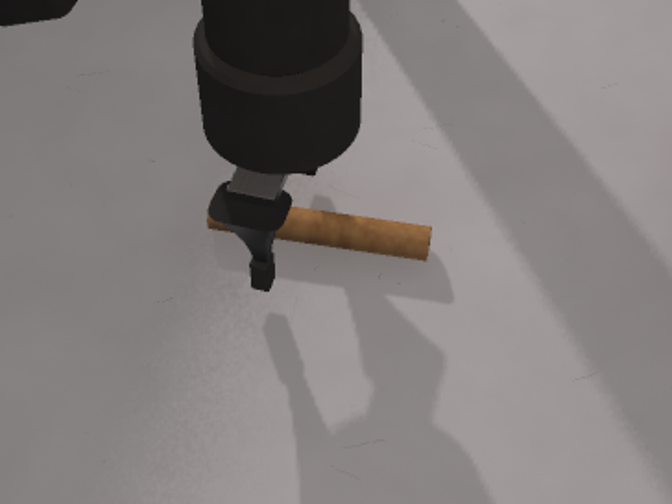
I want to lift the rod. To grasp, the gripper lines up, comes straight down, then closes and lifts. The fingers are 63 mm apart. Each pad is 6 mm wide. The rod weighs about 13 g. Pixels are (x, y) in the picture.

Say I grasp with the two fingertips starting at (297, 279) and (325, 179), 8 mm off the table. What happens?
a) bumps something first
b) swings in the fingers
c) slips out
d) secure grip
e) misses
d
